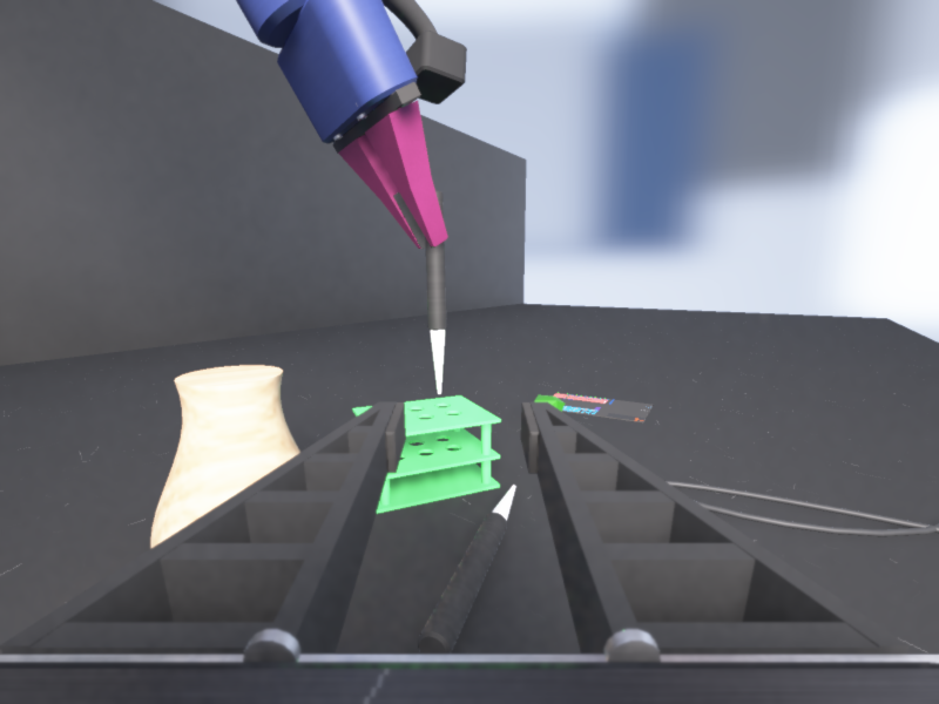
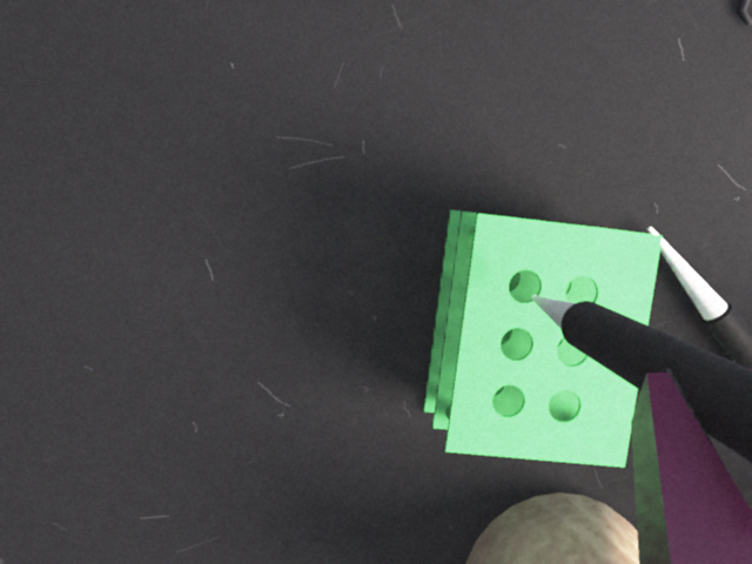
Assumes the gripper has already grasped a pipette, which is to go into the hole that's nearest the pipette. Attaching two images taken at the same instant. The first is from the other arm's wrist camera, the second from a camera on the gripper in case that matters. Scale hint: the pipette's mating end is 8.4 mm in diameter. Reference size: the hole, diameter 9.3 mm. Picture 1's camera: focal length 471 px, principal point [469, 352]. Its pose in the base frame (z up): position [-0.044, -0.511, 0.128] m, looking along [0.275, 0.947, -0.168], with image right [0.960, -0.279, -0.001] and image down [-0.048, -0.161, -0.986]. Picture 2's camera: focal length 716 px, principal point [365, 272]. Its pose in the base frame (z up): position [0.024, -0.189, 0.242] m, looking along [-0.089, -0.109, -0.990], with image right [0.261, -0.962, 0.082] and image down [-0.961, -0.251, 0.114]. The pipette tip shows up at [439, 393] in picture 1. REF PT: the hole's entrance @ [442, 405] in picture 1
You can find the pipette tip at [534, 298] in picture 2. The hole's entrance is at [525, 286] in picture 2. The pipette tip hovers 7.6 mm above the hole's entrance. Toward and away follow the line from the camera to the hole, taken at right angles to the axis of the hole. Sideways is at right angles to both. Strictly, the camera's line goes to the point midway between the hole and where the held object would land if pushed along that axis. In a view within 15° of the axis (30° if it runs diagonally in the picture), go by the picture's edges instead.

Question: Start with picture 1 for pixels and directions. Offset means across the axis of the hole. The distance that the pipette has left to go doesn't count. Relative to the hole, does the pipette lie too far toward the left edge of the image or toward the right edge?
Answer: It lies too far toward the left edge.
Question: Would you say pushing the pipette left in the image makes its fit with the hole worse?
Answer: Yes
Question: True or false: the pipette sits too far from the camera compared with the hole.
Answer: False
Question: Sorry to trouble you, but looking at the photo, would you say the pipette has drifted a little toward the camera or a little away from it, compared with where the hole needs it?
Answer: toward
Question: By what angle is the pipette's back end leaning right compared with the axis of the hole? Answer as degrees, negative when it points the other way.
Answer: -1
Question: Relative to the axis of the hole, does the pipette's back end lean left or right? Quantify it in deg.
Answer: left, 1°
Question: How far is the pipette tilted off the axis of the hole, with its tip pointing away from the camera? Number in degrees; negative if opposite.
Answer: -2
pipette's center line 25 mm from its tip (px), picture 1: [438, 350]
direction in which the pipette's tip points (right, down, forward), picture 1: [0.02, 0.99, 0.14]
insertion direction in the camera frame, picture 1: [0.00, 0.99, 0.17]
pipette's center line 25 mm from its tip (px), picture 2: [565, 314]
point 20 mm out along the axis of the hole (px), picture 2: [549, 297]
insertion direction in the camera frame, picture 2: [-0.08, -0.11, 0.99]
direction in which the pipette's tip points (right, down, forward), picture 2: [-0.05, -0.12, 0.99]
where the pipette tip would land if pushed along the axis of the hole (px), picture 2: [525, 294]
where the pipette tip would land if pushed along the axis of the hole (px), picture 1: [439, 406]
